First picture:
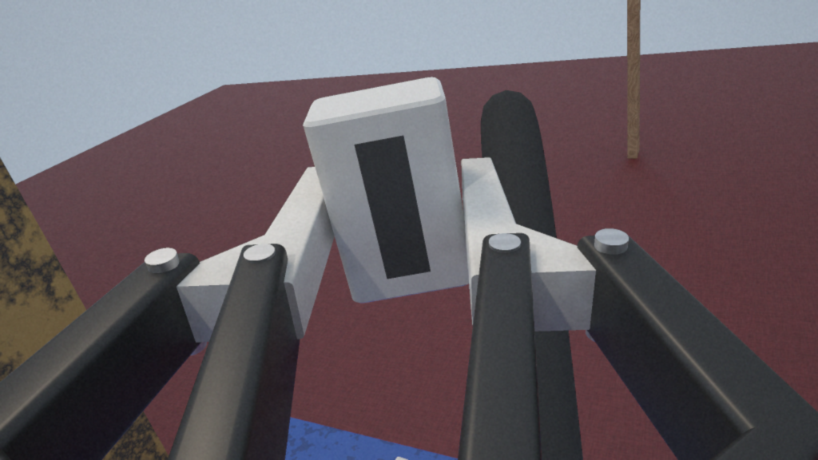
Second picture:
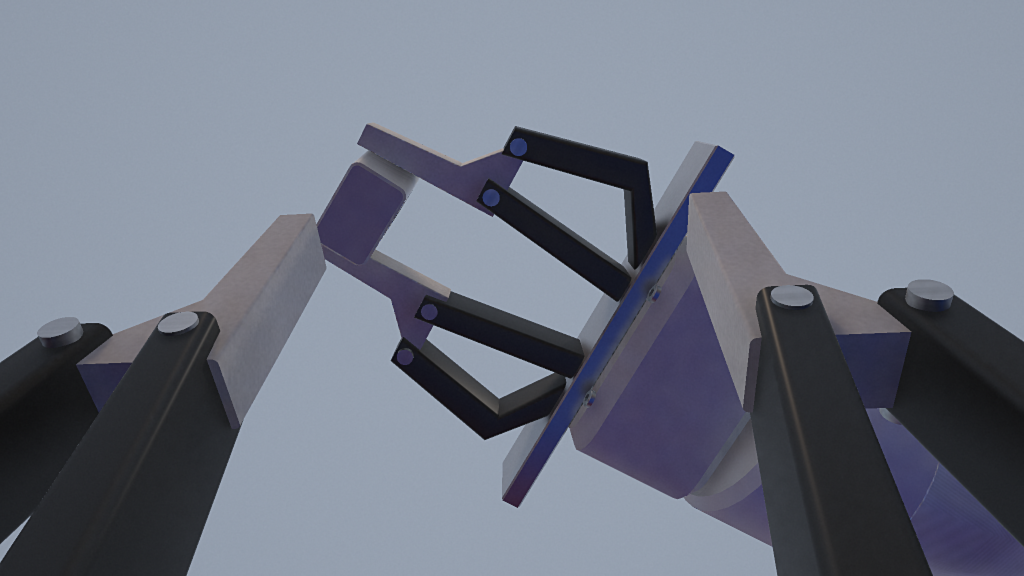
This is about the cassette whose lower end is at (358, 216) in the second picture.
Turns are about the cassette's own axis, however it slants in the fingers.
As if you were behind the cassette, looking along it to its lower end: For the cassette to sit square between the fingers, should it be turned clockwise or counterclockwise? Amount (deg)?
4.4° clockwise

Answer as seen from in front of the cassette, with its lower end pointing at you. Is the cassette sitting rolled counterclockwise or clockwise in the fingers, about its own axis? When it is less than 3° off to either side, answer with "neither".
Clockwise

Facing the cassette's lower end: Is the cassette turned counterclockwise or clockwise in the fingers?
Clockwise

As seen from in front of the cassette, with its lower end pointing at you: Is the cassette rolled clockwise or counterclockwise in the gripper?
Clockwise
